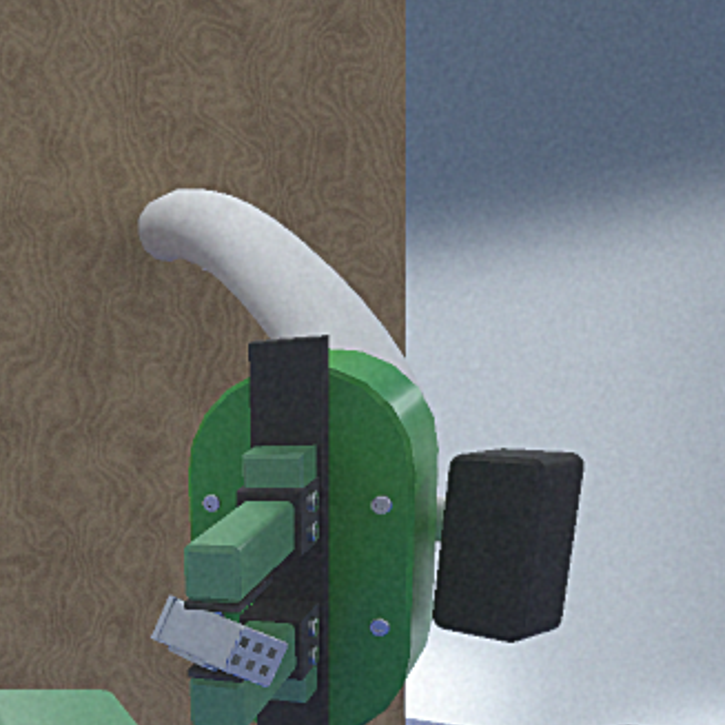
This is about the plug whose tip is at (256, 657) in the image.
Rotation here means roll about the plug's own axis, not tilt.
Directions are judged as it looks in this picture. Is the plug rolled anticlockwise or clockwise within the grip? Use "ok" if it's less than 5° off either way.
clockwise
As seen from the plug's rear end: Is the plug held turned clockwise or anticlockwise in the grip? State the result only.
anticlockwise
